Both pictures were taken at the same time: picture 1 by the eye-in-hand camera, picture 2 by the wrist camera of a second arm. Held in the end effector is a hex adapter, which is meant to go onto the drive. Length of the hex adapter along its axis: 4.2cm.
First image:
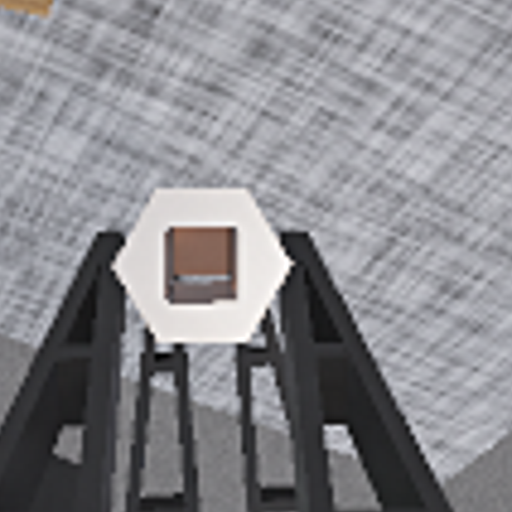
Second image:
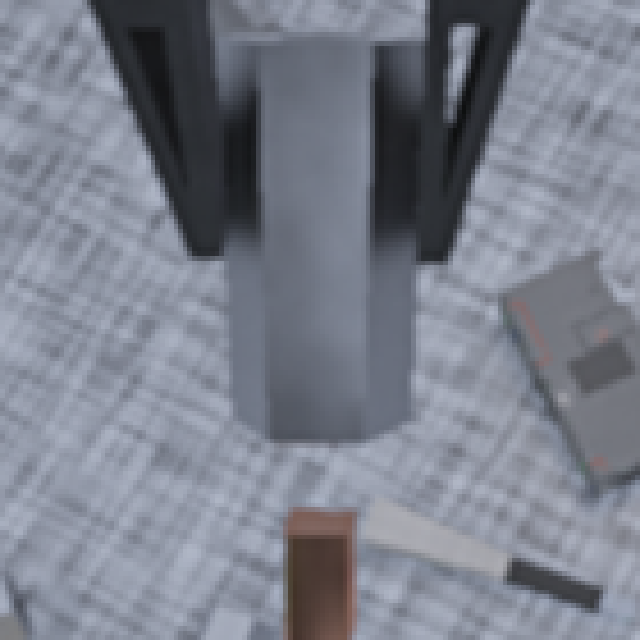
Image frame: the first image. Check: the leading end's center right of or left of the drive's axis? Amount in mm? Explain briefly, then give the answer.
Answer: Leading end at (201, 251), drive at (201, 247)
Gap along the axis ≈ 13.5 mm
Pushed straight on, it lands at (201, 247)
Its miss has a component of 0.0 px left
Scale that way ≈ 5.76 px/mm
Offset = 0.0 / 5.76 = 0.0 mm
Final answer: 0.0 mm
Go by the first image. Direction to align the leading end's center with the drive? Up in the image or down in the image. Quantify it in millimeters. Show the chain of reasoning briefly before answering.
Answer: Leading end at (201, 251), drive at (201, 247)
Gap along the axis ≈ 13.5 mm
Pushed straight on, it lands at (201, 247)
Its miss has a component of 0.0 px up in the image
Scale that way ≈ 5.76 px/mm
Offset = 0.0 / 5.76 = 0.0 mm
Final answer: 0.0 mm
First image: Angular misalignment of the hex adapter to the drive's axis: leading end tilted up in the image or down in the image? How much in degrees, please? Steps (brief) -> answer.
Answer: Leading end at (201, 251)
30 mm back along its center line: (201, 260)
If it were straight, that would be at (201, 260)
The difference has a component of 0.0 px down in the image
At about 7.13 px/mm, that's 0.0 / 7.13 = 0.0 mm
Its rear end leans asin(0.0 / 30) = 0° that way
Final answer: 0°
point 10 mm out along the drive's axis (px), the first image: (201, 250)
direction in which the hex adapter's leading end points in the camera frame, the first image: [0.00, -0.07, 1.00]
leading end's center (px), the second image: (321, 420)
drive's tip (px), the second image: (320, 521)
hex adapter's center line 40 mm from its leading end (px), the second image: (321, 58)
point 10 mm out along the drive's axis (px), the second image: (321, 448)
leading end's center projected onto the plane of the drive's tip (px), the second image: (320, 521)
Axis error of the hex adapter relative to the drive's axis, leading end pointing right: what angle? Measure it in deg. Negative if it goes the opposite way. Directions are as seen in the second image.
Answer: 0
